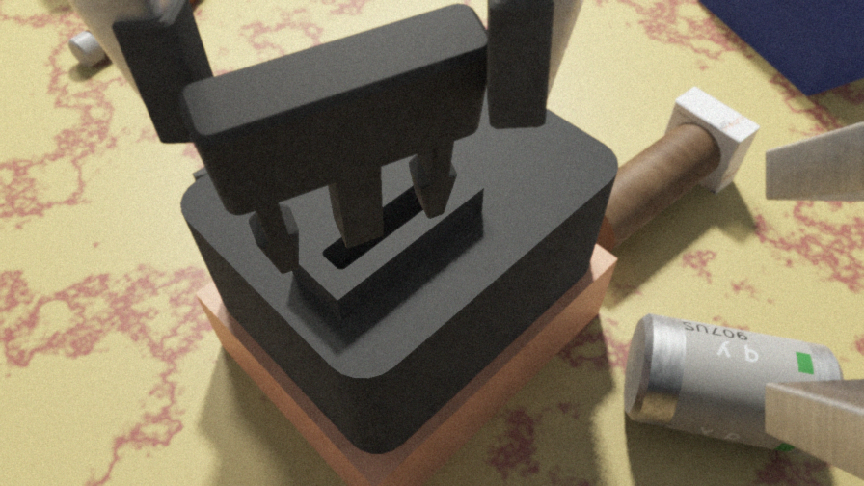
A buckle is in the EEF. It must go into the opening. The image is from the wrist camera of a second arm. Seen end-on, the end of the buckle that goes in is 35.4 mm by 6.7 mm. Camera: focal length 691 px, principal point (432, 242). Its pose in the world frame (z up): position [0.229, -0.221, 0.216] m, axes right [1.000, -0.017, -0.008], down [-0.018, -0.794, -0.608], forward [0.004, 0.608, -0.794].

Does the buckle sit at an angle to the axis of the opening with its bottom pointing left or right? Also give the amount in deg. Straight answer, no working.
Left, 1 deg
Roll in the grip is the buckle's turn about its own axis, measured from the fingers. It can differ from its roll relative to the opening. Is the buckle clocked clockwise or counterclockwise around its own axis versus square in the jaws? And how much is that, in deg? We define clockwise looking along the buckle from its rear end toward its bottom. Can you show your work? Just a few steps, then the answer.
Across its bottom, its midline runs from (274, 258) to (438, 198)
Square in the fingers, that would run from (270, 227) to (445, 228)
So it's rolled about 23° counterclockwise
Final answer: Counterclockwise, 23 deg
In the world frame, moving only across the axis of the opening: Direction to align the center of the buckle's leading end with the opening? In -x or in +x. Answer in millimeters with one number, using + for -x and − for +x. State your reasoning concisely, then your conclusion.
Move right ≈ 6.4 mm, along [0.99, 0.12, 0.00]
Move away from the camera ≈ 26.1 mm, along [-0.12, 0.99, 0.00]
x: 6.4 × 0.99 + 26.1 × -0.12 = 3.2 mm
Final answer: -3.2
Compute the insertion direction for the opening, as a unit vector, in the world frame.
[0.00, 0.00, -1.00]
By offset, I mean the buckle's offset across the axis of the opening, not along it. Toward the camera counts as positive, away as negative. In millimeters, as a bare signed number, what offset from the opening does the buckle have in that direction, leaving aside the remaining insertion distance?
26.1
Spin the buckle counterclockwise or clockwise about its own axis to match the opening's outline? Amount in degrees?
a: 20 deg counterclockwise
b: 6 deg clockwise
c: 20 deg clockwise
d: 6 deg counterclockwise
a
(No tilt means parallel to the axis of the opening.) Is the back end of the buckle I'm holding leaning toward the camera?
Yes.
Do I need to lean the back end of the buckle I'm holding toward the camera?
No.
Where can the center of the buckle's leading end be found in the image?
(358, 227)
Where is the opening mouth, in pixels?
(388, 219)
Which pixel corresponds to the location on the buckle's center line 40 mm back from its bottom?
(343, 93)
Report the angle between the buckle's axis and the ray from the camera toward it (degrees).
26 deg
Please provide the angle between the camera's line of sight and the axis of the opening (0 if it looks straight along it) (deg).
40 deg
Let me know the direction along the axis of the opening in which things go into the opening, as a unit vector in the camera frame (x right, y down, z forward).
[0.01, 0.61, 0.79]
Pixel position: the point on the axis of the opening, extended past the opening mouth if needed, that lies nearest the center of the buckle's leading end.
(380, 126)
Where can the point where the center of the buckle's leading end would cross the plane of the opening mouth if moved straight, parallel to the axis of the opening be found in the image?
(371, 314)
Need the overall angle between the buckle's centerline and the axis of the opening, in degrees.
13 deg
